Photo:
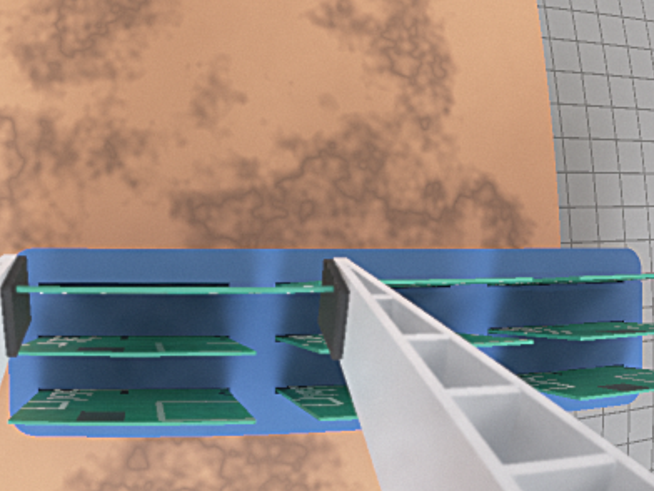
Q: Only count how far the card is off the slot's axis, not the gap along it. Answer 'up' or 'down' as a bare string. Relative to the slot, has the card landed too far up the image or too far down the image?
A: down
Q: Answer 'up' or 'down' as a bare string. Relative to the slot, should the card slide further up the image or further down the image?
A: up
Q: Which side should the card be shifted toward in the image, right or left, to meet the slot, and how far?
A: Left, 8.1 mm
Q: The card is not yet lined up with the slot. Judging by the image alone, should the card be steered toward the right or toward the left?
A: Toward the left
